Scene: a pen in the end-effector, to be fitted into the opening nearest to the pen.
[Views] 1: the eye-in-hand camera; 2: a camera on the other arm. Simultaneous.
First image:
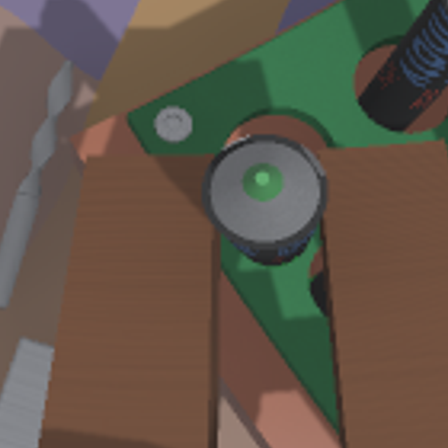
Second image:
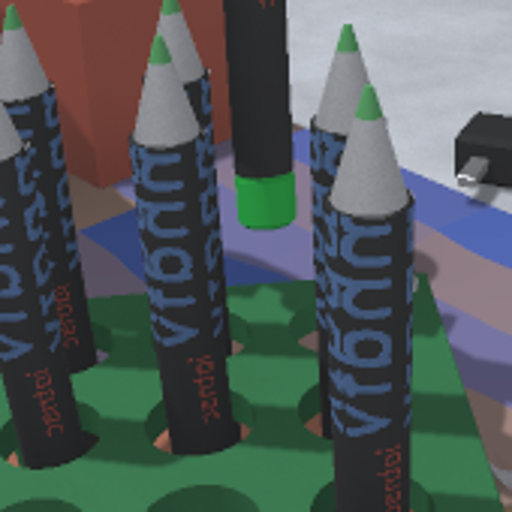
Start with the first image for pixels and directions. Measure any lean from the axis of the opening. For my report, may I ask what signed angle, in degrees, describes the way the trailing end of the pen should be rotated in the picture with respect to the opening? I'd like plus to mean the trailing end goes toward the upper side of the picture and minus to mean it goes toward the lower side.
+5°
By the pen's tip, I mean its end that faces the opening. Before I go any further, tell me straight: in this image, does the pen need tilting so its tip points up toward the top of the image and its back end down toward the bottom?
No
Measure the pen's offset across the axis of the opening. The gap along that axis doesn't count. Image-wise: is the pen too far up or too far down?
Too far down
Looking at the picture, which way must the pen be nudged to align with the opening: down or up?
Up
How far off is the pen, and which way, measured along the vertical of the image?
15.4 mm toward the bottom
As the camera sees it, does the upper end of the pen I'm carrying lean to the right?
No
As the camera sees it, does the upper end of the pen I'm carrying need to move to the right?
Yes
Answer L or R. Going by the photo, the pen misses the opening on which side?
L
